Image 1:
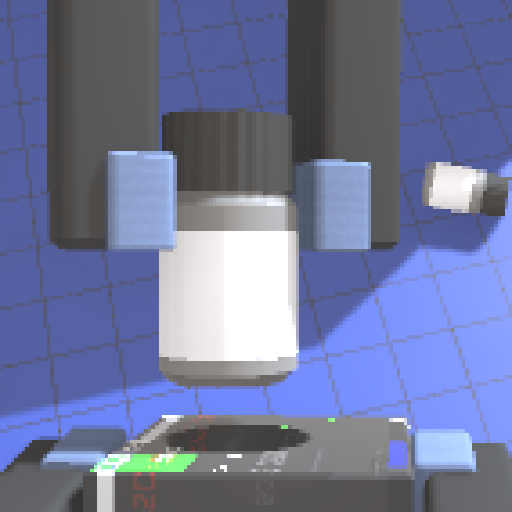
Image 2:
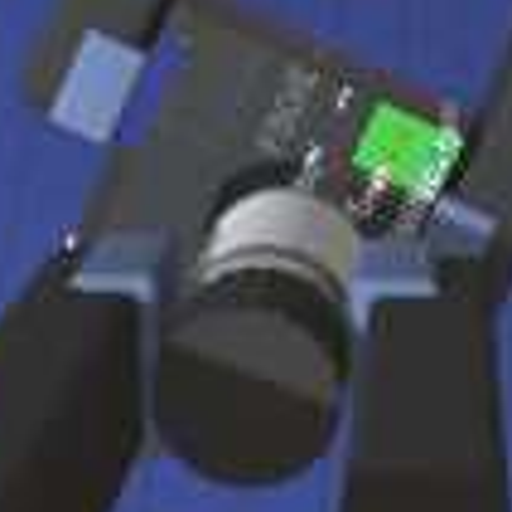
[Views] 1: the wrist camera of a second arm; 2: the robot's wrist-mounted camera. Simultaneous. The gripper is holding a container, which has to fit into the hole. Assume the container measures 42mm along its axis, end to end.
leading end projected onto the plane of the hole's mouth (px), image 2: [296, 235]
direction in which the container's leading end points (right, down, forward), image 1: [-0.01, 1.00, 0.04]
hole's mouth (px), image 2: [283, 239]
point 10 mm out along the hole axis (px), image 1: [238, 376]

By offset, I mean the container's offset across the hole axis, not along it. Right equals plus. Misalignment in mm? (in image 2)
1.6 mm

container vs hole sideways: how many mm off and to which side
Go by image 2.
1.6 mm, right

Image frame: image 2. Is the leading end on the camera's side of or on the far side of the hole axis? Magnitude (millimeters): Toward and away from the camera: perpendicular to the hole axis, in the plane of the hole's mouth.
camera's side, 1.3 mm

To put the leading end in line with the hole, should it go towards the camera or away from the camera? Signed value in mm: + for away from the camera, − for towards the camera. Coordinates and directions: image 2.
1.3
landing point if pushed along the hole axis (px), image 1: [228, 439]
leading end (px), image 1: [228, 380]
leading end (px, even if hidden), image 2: [289, 258]
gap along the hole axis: 9.6 mm
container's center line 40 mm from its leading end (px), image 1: [228, 130]
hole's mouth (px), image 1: [238, 437]
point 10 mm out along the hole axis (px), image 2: [275, 265]
